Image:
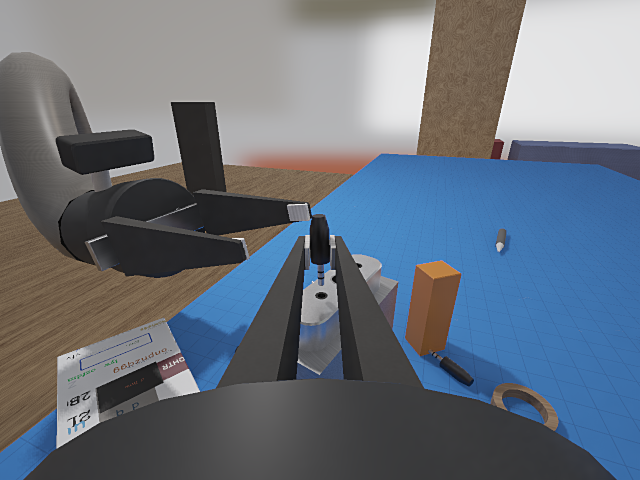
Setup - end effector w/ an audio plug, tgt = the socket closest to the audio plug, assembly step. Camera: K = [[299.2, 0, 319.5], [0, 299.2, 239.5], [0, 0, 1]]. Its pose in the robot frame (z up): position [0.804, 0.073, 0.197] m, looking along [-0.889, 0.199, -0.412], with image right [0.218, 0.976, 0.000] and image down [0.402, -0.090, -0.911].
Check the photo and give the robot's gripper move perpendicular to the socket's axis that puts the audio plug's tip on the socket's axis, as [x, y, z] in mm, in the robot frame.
[-0.9, 0.3, 0.0]

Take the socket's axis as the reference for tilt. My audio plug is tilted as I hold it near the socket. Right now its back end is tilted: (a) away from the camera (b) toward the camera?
a

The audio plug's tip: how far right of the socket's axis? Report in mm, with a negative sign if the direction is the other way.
-0.1

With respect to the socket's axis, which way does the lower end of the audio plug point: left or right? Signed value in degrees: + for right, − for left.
2

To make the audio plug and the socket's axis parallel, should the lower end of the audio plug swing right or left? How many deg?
2 deg left

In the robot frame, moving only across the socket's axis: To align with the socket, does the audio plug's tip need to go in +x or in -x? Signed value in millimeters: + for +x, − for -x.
-0.9
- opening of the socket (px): (321, 295)
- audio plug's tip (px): (321, 284)
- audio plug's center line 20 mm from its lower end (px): (320, 250)
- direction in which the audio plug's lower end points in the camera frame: [0.03, 0.94, 0.35]
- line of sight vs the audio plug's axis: 61 deg
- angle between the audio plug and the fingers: 92 deg
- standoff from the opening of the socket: 7.5 mm
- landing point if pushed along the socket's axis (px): (321, 296)
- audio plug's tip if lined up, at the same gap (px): (321, 283)
